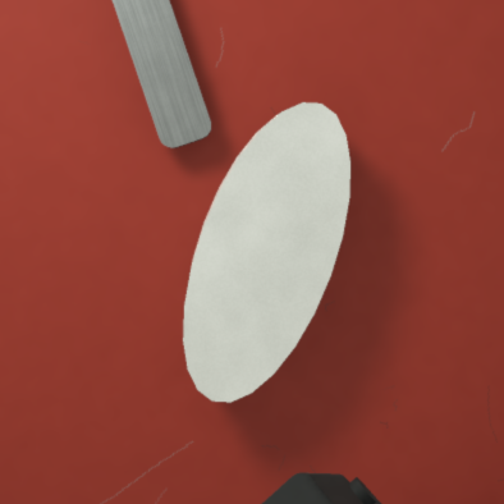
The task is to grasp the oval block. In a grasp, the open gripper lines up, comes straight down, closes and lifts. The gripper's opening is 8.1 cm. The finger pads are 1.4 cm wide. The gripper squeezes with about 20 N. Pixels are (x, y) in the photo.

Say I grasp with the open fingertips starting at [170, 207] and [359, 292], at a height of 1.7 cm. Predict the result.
It's held firmly, and lifts cleanly.
